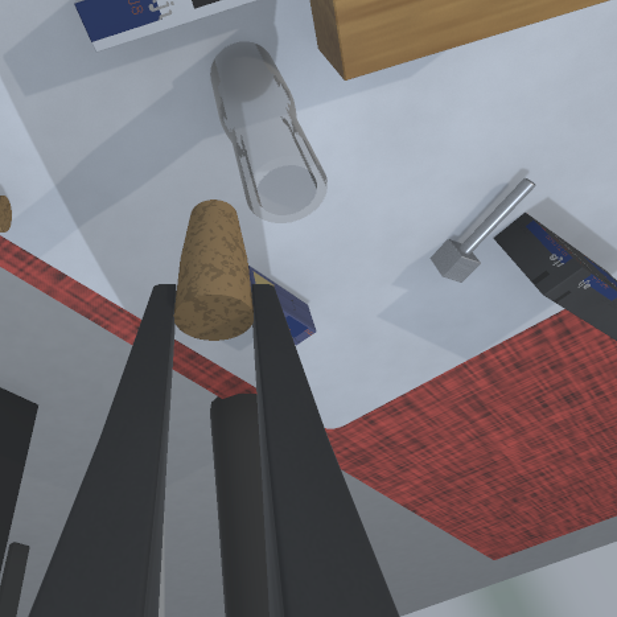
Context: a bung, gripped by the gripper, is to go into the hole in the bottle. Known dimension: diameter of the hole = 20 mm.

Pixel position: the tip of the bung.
(213, 216)

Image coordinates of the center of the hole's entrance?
(286, 191)

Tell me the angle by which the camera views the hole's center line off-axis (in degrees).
39

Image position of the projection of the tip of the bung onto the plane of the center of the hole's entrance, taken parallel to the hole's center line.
(211, 203)

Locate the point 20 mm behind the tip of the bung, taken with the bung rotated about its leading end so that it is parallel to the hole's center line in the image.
(220, 262)

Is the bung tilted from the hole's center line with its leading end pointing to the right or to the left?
right

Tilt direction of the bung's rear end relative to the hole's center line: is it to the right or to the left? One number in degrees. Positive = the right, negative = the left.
-6

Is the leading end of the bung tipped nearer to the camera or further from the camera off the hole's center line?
nearer

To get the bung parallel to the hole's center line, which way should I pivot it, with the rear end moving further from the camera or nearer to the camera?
nearer
